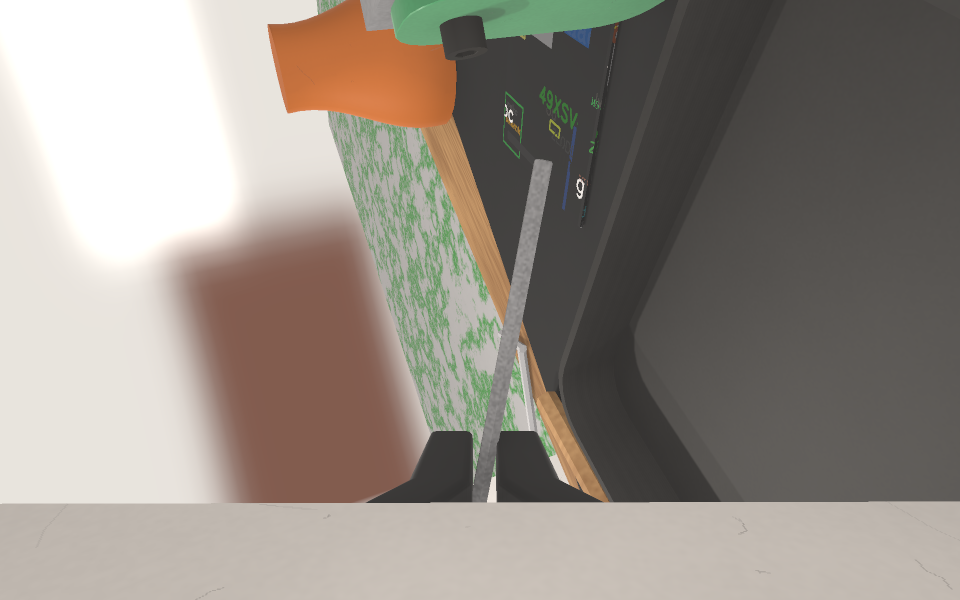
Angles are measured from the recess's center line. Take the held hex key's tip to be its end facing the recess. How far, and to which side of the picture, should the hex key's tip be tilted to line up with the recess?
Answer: 20.8° to the left
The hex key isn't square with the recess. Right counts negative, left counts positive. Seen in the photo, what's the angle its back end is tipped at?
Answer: 20.8°
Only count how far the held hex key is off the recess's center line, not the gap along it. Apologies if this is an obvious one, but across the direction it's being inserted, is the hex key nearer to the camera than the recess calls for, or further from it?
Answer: nearer
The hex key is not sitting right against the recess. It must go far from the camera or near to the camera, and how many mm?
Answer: Far from the camera, by 5.8 mm.
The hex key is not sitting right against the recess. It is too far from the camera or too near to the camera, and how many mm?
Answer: Too near to the camera, by 5.8 mm.
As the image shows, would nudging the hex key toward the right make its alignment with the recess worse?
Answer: Yes
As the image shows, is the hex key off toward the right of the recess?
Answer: Yes
